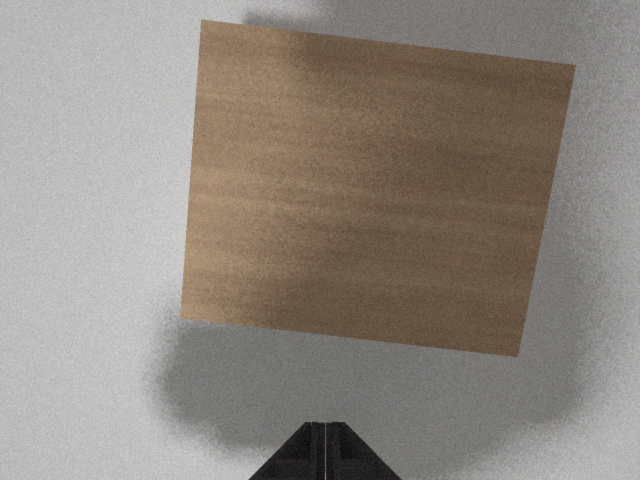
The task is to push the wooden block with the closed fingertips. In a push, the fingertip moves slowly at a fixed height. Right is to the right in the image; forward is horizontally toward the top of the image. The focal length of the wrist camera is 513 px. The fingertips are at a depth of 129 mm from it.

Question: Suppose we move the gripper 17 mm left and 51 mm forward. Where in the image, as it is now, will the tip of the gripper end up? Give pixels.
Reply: [254, 249]

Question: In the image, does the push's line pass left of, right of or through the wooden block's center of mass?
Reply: Left of it

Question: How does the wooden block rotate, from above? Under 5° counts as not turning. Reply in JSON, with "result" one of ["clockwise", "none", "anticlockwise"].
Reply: {"result": "clockwise"}

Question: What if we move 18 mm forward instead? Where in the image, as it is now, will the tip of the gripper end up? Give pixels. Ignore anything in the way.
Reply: [325, 384]

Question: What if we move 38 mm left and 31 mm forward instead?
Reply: [166, 332]
